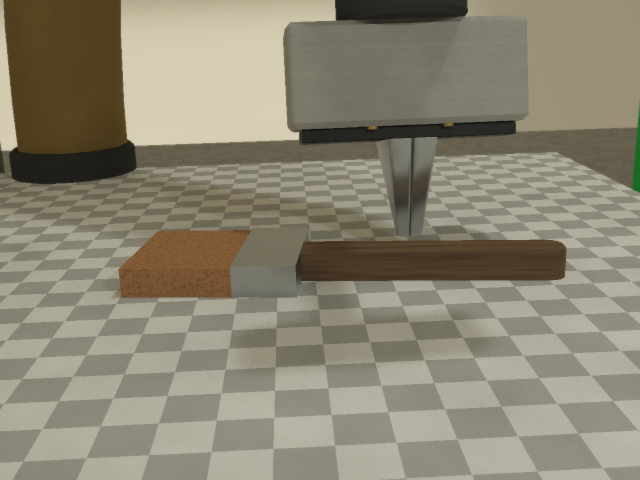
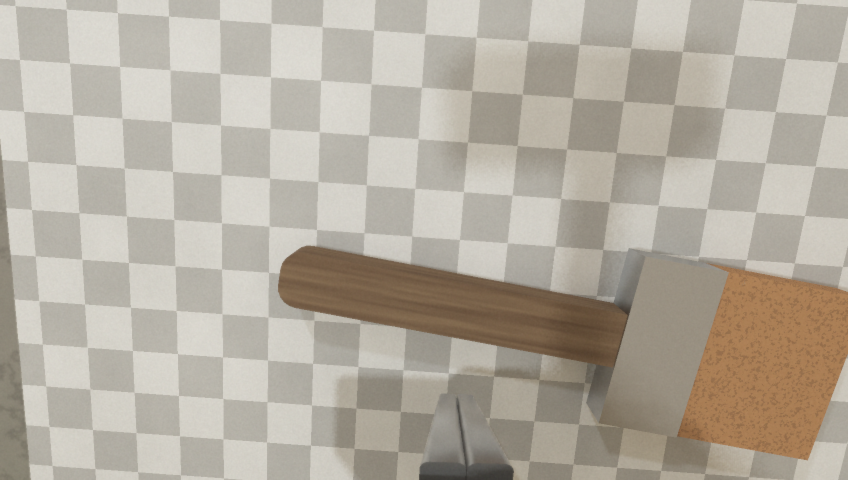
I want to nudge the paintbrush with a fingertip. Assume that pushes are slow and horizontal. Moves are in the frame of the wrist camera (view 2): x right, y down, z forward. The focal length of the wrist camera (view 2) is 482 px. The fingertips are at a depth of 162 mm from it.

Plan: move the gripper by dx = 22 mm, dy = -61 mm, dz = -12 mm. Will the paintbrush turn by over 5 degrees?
Yes.
